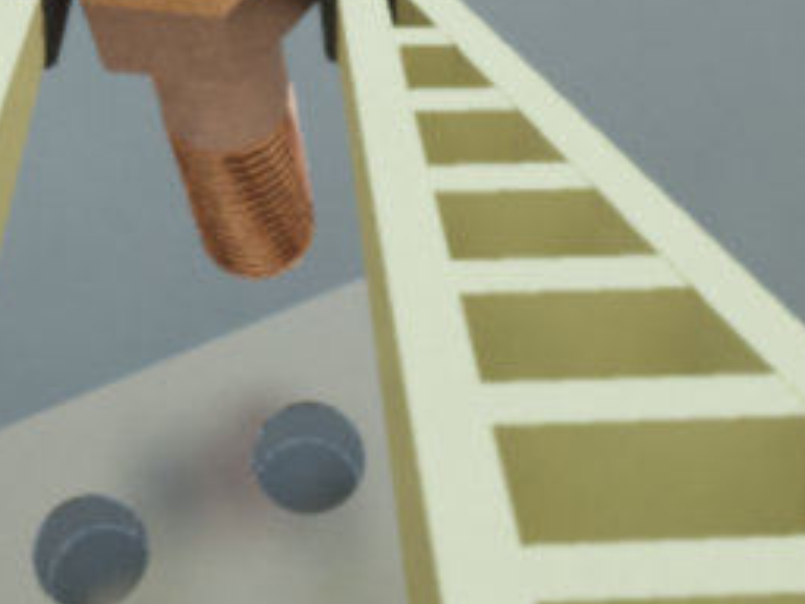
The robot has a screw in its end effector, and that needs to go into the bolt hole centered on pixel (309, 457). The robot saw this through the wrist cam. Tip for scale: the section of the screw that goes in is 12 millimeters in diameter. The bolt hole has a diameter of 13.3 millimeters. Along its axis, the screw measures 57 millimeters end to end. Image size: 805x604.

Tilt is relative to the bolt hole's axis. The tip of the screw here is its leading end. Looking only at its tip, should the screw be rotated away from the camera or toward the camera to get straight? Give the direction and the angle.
Away from the camera, 5.8°
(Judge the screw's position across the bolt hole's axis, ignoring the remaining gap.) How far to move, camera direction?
13.4 mm toward the camera.
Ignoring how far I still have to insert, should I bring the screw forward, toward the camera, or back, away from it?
I should bring it forward.
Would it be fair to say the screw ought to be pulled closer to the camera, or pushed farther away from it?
pulled
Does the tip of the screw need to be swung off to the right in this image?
No.
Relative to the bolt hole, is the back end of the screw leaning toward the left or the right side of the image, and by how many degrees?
Toward the left side, 5.5 degrees
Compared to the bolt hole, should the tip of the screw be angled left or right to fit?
Left.
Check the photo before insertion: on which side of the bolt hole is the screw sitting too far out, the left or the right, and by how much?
The left, 5.4 mm
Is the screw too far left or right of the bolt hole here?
left
